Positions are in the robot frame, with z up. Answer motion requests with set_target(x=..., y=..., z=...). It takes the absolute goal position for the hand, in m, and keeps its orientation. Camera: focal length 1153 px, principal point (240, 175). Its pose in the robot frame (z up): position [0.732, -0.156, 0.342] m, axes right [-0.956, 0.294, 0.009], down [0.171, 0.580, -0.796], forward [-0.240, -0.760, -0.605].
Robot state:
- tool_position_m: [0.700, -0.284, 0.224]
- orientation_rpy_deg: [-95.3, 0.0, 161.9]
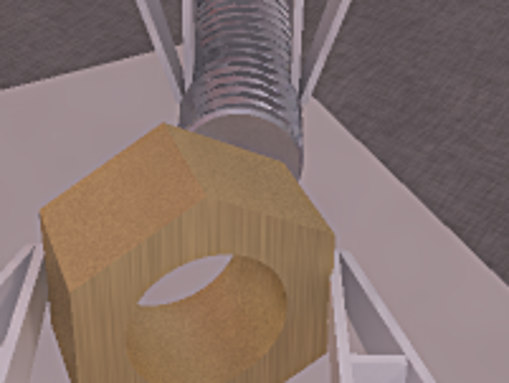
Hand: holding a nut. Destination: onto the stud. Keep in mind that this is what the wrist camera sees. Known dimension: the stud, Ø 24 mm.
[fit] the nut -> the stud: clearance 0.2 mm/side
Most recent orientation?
[-95.3, 0.0, 161.9]
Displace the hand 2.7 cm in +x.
set_target(x=0.727, y=-0.284, z=0.224)
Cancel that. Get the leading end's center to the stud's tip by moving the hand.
set_target(x=0.681, y=-0.309, z=0.217)
